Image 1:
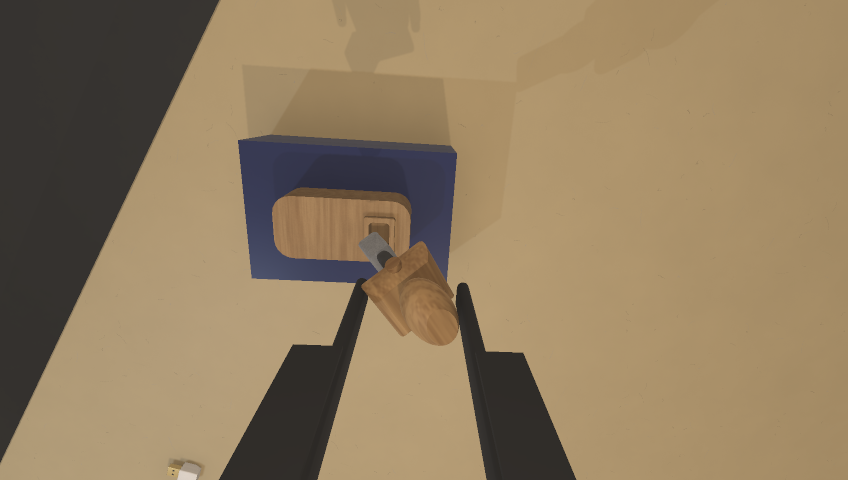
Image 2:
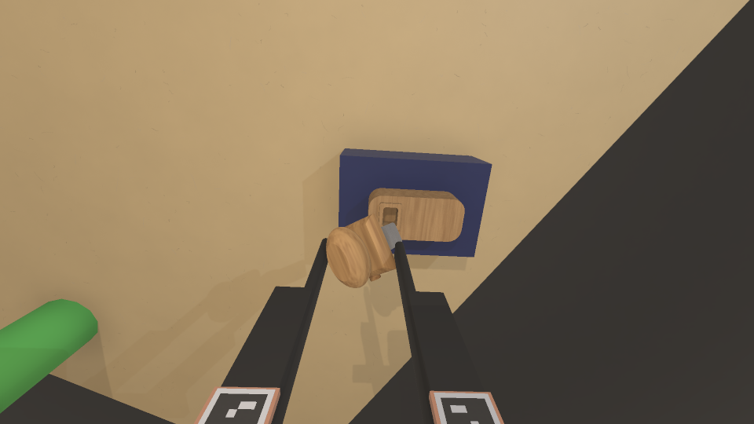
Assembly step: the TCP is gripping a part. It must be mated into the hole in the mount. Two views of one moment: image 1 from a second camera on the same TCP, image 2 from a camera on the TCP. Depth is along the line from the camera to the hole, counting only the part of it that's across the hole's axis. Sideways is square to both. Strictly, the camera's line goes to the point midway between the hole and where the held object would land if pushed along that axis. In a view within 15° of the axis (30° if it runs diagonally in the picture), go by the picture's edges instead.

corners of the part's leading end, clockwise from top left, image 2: x=382, y=227, x=394, y=222, x=402, y=242, x=390, y=247
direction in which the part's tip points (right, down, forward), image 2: [0.45, -0.14, 0.88]

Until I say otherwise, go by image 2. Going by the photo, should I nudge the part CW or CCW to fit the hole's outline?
Nudge it 32° CW.

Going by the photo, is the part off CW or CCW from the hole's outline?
It's off 32° CCW.
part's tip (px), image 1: x=373, y=247

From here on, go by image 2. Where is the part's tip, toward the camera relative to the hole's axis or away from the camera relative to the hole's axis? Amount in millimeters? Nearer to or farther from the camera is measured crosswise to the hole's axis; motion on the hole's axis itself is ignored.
away, 3.4 mm

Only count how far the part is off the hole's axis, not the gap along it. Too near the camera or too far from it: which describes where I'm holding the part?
Too far from it.
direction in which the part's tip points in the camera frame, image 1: [-0.49, -0.43, 0.75]
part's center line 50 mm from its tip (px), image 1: x=416, y=297
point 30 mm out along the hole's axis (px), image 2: x=392, y=231
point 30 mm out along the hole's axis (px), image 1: x=373, y=254
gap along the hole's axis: 28.6 mm
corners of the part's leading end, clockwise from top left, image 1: x=357, y=243, x=375, y=230, x=388, y=251, x=372, y=263
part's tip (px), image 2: x=392, y=234

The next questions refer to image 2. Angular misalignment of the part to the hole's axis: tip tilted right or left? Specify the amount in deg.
right, 25°

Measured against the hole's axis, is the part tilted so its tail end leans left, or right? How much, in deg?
left, 25°
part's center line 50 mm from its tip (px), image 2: x=359, y=251

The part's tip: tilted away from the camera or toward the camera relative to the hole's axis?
away
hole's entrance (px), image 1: x=378, y=237
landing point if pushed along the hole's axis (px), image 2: x=389, y=221
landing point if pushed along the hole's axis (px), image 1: x=379, y=231
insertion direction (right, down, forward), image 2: [-0.03, -0.33, 0.94]

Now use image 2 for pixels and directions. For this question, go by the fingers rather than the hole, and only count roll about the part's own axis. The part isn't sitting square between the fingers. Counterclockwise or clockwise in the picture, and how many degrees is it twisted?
Counterclockwise, 30°

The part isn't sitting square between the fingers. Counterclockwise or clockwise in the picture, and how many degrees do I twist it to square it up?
Clockwise, 30°
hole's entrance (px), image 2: x=390, y=217
